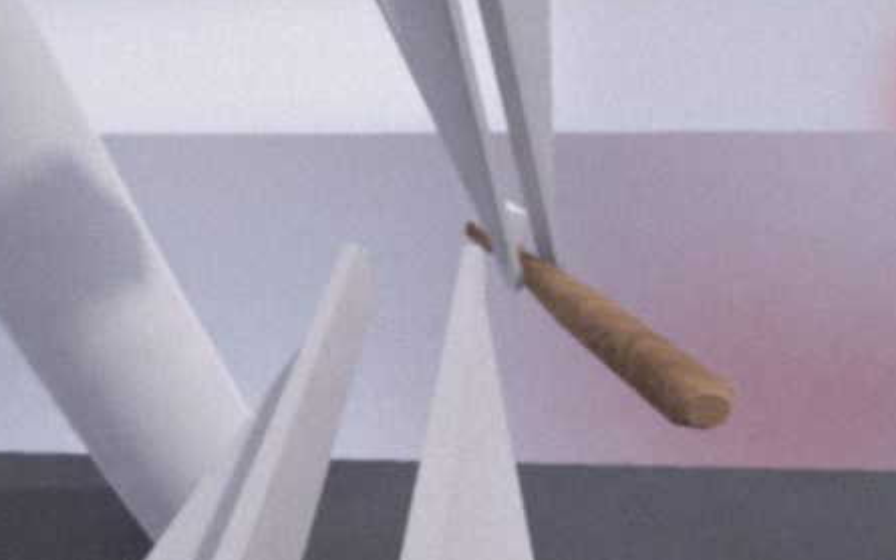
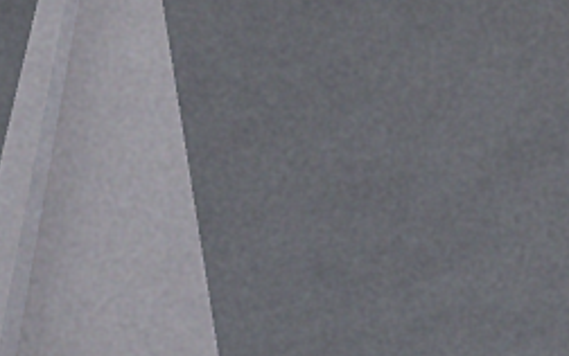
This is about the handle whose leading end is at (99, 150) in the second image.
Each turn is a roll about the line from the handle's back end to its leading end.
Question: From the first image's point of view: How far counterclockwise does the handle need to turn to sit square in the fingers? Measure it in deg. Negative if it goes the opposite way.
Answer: 29
